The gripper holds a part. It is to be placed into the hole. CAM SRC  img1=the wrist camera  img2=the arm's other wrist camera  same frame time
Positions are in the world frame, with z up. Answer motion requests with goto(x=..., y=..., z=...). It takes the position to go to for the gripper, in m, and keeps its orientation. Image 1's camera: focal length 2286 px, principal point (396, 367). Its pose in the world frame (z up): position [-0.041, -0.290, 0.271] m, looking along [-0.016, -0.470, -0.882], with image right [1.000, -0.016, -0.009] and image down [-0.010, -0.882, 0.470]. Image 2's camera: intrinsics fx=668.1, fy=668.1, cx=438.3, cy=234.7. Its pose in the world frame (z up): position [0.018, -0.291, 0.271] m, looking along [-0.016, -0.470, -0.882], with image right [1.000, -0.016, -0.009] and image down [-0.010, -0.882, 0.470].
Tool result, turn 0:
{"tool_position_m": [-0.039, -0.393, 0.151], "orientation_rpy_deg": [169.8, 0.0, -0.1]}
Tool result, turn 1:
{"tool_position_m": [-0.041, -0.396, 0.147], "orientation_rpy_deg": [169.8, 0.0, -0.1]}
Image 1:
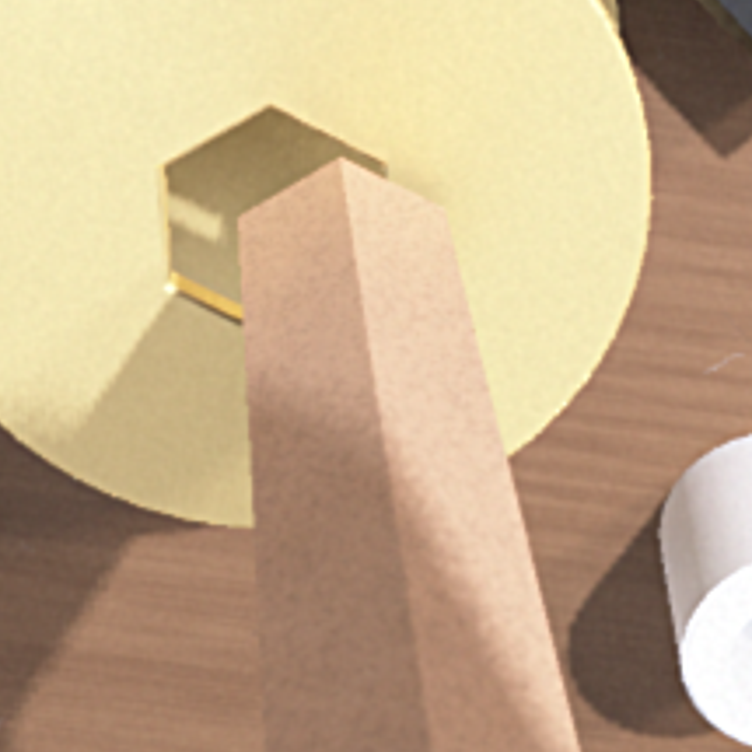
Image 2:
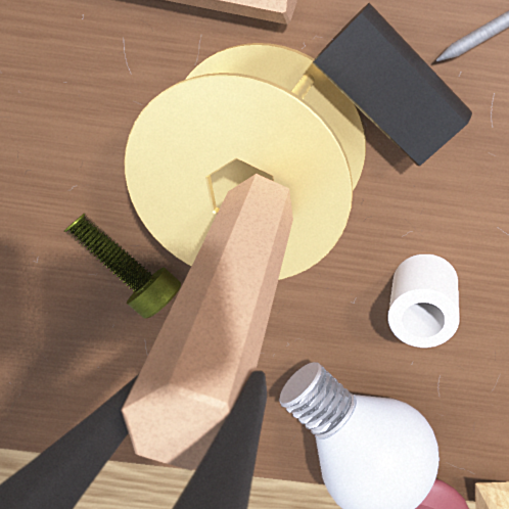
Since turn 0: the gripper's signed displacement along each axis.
[-0.002, -0.003, -0.004]
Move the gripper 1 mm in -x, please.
goto(x=-0.042, y=-0.396, z=0.147)
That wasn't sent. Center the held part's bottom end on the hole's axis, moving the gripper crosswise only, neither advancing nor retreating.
goto(x=-0.048, y=-0.393, z=0.147)
